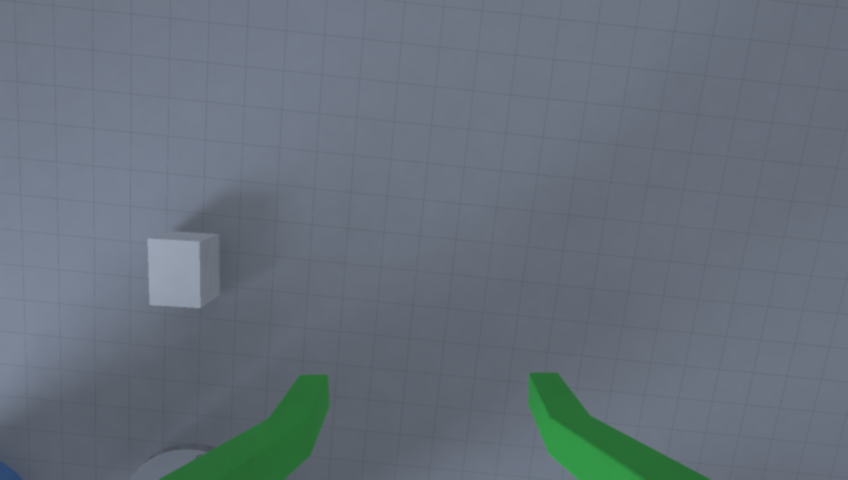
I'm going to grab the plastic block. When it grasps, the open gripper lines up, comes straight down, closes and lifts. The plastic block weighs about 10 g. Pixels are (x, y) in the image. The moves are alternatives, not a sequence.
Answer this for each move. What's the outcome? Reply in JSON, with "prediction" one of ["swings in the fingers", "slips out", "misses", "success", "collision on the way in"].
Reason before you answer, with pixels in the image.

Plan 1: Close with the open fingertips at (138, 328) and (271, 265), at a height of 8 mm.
Way in: clear.
The fingers overlap it by 12 mm from their tips.
They meet a corner or a slope.
That's too steep for friction to hold.
Answer: {"prediction": "slips out"}

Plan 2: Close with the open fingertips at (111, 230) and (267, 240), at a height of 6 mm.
Way in: clear.
The fingers overlap it by 14 mm from their tips.
Width at the pads: 20 mm
Once gripped, the pads press on it head-on.
Weight: about 10 g
Center of mass: (185, 268), 12 mm horizontally from the middle of where it's gripped
The pads can hold that.
Answer: {"prediction": "success"}

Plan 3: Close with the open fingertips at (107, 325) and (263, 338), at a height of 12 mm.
Way in: clear.
Between the pads: nothing. They close 7 mm to the side of it.
Answer: {"prediction": "misses"}

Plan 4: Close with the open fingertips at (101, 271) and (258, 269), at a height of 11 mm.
Way in: clear.
The fingers overlap it by 9 mm from their tips.
Width at the pads: 21 mm
Once gripped, the pads press on it head-on.
Weight: about 10 g
Center of mass: (185, 268), 1 mm horizontally from the middle of where it's gripped
The pads can hold that.
Answer: {"prediction": "success"}

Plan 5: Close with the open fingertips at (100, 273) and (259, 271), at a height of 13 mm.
Way in: clear.
The fingers overlap it by 7 mm from their tips.
Width at the pads: 21 mm
Once gripped, the pads press on it head-on.
Weight: about 10 g
Center of mass: (185, 268), 1 mm horizontally from the middle of where it's gripped
The pads can hold that.
Answer: {"prediction": "success"}
